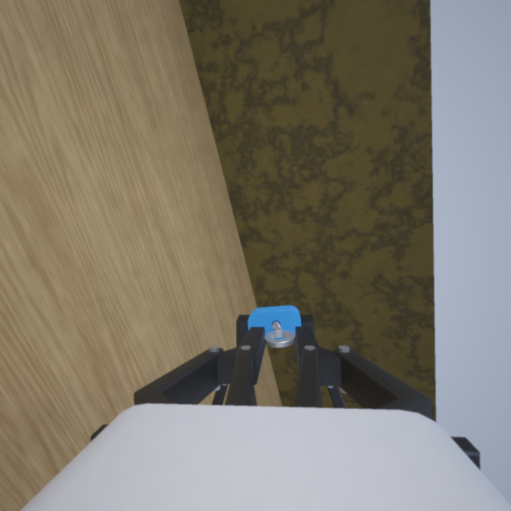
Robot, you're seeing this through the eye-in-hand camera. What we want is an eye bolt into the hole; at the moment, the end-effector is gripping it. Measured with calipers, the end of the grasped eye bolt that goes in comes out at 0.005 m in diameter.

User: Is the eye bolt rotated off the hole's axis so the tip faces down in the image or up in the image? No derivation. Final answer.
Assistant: Up
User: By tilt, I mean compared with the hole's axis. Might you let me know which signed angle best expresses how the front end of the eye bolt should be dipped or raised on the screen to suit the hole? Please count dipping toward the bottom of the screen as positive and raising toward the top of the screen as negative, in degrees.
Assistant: +4°
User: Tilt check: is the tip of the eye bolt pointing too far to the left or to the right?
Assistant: left
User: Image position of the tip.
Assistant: (276, 324)
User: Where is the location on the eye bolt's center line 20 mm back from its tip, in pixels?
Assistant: (279, 335)
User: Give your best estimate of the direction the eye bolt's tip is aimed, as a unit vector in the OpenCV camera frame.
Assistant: [-0.03, -0.09, 1.00]
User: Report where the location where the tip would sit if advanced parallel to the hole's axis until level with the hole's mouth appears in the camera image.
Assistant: (276, 324)
